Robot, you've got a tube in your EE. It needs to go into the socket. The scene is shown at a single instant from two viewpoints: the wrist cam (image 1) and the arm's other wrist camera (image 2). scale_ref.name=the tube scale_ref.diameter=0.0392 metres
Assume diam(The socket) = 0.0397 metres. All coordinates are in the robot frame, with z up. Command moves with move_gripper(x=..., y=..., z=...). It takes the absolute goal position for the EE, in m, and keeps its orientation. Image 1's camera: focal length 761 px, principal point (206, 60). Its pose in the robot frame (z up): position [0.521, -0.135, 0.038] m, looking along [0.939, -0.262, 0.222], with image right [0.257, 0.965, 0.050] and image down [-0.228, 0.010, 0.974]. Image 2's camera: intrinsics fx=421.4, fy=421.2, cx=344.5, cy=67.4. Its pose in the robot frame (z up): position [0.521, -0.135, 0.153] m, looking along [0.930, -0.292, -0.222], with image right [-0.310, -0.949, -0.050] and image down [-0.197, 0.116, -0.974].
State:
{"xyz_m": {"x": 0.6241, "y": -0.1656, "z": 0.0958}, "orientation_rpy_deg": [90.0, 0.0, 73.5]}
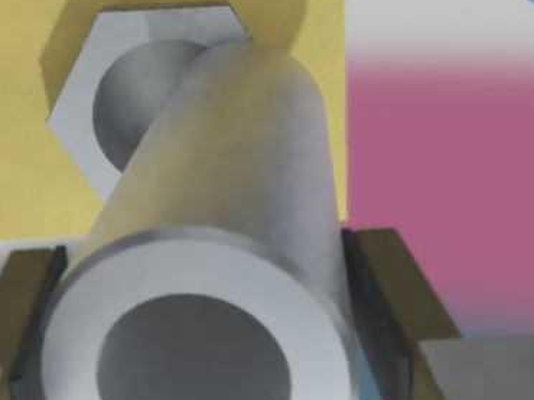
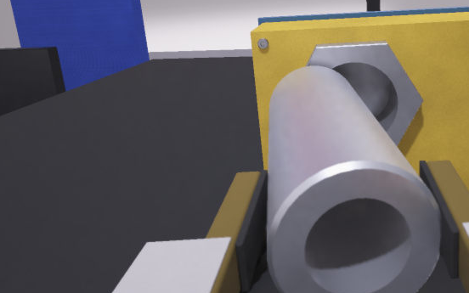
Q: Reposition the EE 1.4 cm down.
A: move_gripper(x=0.6241, y=-0.1656, z=0.0818)
